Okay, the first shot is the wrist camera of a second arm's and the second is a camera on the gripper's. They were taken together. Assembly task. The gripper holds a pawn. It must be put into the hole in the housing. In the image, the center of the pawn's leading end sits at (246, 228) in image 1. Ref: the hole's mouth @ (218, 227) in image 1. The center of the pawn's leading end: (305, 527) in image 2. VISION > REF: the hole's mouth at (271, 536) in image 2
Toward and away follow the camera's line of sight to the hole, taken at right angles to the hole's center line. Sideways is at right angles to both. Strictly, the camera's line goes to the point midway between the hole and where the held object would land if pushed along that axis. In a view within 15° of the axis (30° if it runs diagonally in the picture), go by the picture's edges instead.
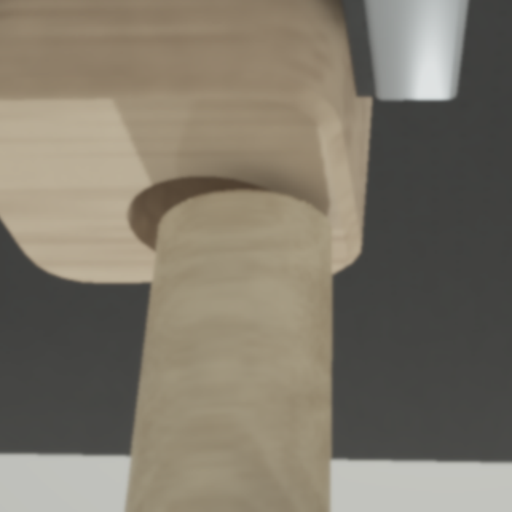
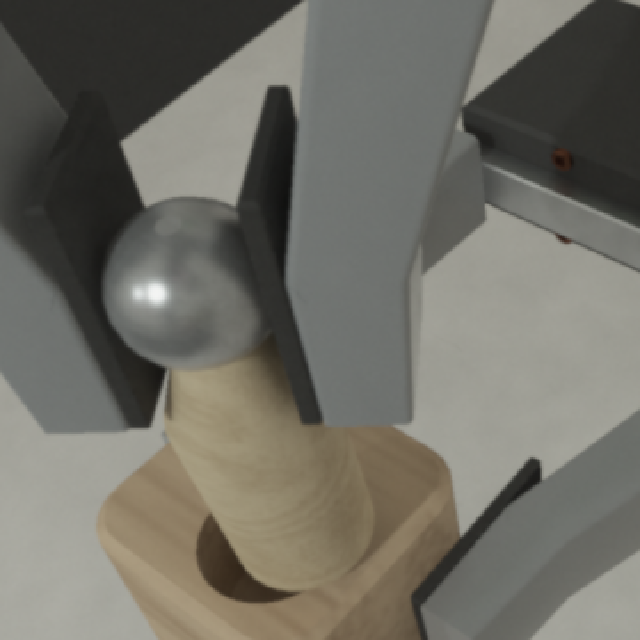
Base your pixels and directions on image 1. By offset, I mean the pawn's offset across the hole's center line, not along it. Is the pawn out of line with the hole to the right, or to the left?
right

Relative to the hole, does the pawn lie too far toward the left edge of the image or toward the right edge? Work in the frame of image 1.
It lies too far toward the right edge.

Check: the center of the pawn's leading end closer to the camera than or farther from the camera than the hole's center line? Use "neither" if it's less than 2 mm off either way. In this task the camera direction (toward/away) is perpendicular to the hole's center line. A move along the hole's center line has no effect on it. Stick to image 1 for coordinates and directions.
Closer

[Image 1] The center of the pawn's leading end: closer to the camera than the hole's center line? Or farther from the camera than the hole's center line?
Closer

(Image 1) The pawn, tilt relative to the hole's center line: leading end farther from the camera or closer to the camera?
Closer

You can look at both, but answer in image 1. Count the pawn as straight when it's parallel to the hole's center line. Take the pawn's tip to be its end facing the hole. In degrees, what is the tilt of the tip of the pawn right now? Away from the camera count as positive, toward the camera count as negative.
-4°

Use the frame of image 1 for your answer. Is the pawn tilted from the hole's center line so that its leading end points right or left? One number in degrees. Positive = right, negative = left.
-5

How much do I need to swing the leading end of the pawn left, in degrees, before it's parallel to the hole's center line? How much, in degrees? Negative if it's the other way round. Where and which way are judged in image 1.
-5
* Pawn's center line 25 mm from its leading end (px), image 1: (232, 457)
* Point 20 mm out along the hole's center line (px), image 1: (187, 391)
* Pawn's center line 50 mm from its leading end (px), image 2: (205, 307)
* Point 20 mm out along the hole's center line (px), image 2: (238, 451)
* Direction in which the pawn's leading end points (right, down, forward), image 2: [0.03, 0.58, 0.81]
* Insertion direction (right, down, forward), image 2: [0.03, 0.67, 0.74]
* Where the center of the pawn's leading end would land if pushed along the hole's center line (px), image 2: (308, 535)
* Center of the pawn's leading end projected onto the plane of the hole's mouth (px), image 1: (249, 212)
